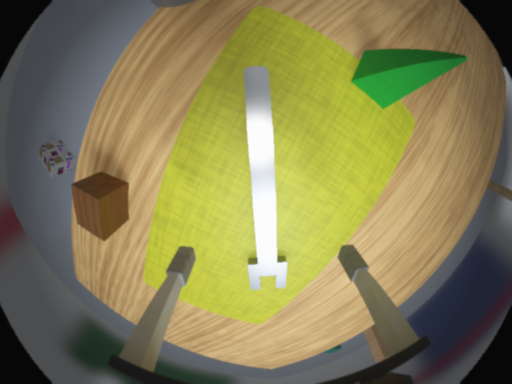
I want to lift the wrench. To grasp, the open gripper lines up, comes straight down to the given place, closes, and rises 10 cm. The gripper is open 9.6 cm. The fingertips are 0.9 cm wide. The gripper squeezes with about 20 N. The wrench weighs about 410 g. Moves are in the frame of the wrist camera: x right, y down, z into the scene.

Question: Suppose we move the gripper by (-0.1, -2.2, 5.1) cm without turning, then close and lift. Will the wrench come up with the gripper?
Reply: Yes.

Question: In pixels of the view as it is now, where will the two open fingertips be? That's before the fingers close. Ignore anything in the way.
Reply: (212, 212) and (315, 212)

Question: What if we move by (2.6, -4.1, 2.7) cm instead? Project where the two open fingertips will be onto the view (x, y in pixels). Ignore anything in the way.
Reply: (237, 190) and (352, 191)

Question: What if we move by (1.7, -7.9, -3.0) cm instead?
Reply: (206, 109) and (385, 125)
